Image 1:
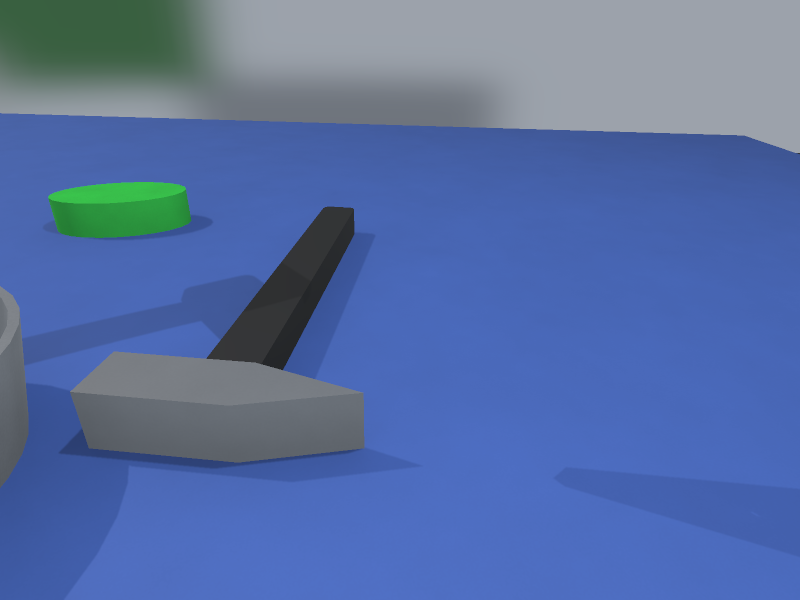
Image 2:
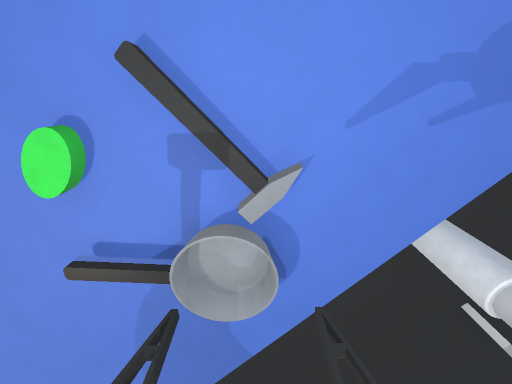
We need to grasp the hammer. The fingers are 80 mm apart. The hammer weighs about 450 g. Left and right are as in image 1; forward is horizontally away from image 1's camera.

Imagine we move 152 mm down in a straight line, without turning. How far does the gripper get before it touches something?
All the way
